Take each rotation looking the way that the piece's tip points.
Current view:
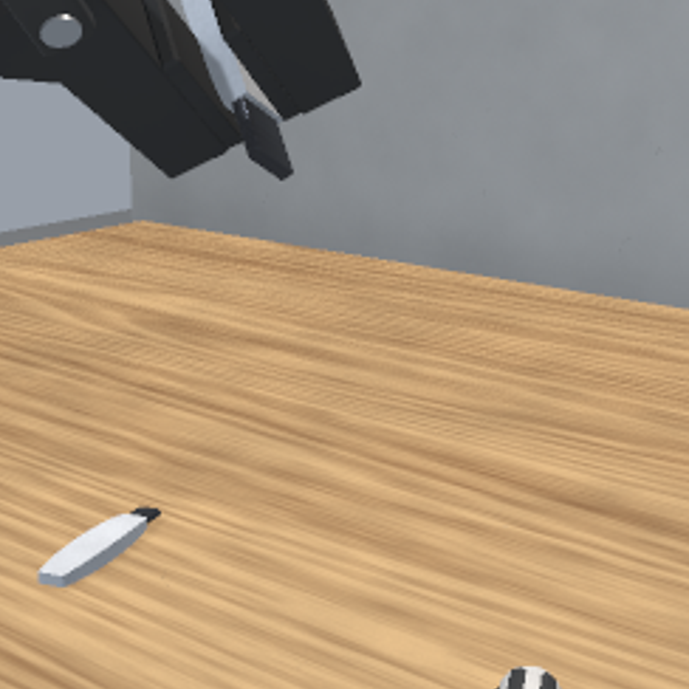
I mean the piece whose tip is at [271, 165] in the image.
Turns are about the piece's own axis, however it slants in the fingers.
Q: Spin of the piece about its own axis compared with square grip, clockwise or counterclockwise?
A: clockwise
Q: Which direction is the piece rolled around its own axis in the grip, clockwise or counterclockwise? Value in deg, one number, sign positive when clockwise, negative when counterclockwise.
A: 11
